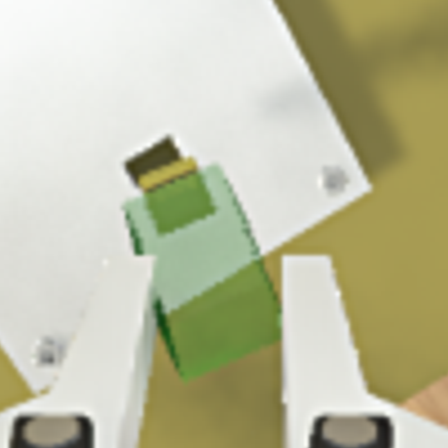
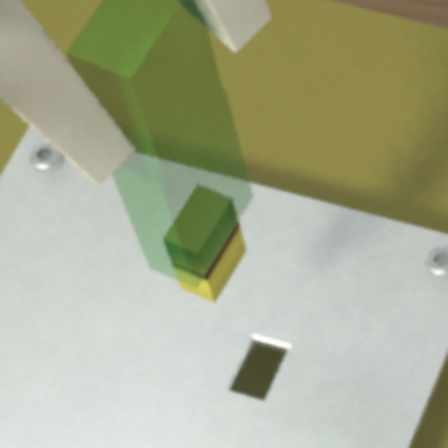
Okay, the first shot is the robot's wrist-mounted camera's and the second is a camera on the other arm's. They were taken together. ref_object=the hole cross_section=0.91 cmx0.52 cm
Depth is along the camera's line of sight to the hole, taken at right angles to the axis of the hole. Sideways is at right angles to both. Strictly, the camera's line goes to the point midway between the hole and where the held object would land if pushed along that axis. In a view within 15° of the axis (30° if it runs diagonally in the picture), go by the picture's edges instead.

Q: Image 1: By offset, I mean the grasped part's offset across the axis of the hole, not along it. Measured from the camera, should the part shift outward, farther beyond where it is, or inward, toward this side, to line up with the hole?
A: Outward
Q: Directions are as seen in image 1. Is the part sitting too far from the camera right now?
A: No
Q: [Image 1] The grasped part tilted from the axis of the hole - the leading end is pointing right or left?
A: right
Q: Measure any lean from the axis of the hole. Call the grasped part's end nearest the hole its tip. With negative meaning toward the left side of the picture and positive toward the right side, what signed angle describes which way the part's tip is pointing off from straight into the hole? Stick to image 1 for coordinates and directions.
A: +5°
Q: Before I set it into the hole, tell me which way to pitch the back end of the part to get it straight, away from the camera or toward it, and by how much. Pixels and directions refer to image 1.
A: Toward the camera by 2°
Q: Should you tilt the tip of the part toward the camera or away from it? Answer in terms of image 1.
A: away
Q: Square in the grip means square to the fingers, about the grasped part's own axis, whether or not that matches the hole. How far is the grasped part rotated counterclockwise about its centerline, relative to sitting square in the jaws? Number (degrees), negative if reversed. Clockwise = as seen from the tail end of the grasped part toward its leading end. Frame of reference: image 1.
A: 20
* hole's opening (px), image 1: (154, 162)
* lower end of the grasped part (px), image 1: (171, 179)
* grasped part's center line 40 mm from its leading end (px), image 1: (215, 301)
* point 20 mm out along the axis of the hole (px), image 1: (176, 198)
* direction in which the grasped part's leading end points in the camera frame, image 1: [-0.20, -0.31, 0.93]
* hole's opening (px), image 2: (258, 367)
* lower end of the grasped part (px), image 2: (214, 271)
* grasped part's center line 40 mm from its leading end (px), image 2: (147, 67)
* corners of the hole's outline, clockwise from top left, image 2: (253, 337), (287, 346), (263, 398), (229, 388)
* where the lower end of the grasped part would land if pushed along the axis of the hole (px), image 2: (241, 357)
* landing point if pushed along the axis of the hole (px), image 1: (150, 145)
